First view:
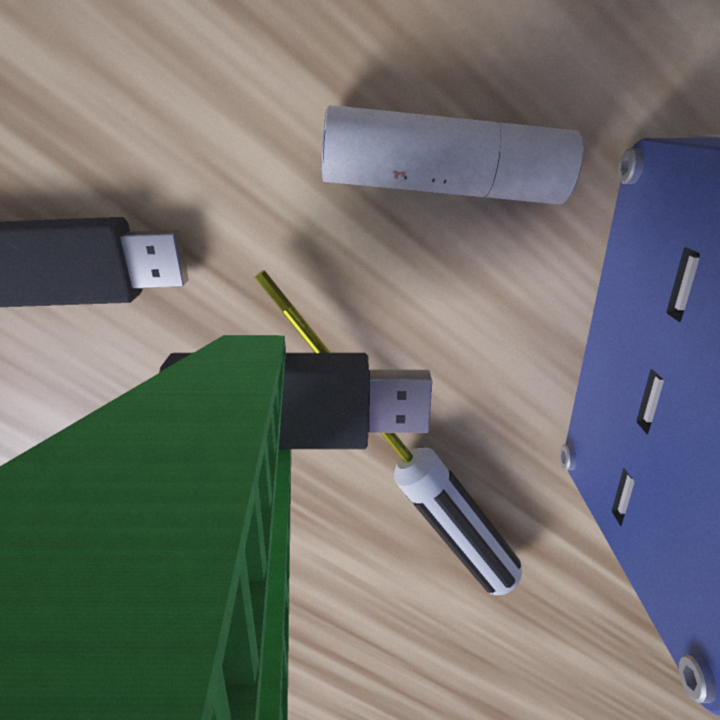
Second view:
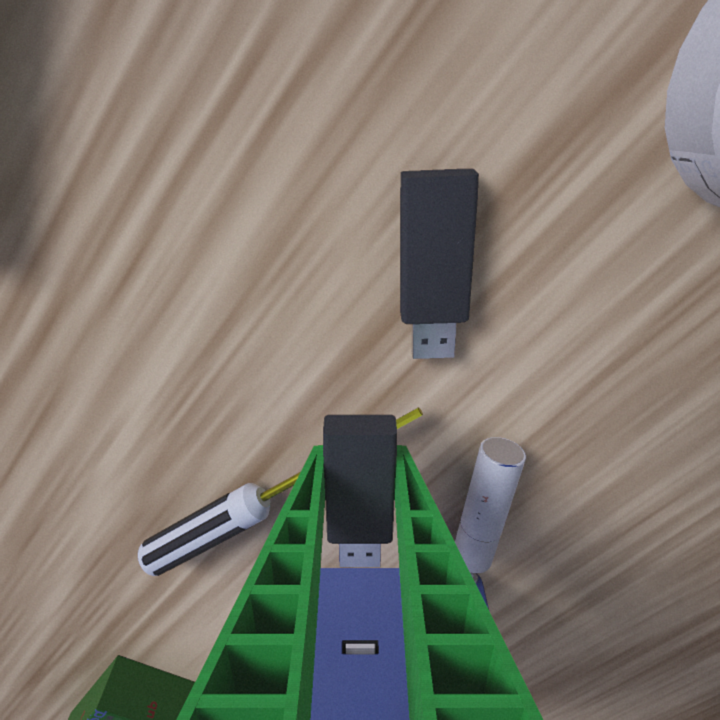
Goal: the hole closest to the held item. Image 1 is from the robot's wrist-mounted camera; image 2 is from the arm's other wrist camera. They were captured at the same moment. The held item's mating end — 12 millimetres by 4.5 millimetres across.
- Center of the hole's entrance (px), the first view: [649, 401]
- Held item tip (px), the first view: [429, 401]
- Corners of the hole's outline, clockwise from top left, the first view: [650, 367], [664, 379], [647, 435], [635, 421]
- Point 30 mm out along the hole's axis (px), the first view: [496, 401]
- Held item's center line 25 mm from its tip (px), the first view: [302, 401]
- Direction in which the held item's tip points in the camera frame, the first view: [1.00, 0.00, 0.00]
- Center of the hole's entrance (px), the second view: [360, 647]
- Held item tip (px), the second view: [359, 561]
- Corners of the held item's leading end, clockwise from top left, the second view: [339, 554], [380, 554], [380, 567], [339, 567]
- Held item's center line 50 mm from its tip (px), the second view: [359, 425]
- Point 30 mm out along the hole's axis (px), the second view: [360, 589]
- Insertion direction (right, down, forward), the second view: [0.00, 0.86, 0.51]
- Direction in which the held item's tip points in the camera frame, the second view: [0.00, 0.86, 0.51]
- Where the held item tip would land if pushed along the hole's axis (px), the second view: [360, 647]
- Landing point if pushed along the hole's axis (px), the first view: [649, 402]
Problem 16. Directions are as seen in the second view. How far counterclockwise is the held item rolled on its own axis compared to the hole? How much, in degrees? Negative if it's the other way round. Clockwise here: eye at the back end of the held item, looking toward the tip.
0
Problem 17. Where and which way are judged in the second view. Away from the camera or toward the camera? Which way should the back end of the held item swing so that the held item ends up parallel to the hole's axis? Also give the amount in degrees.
0°
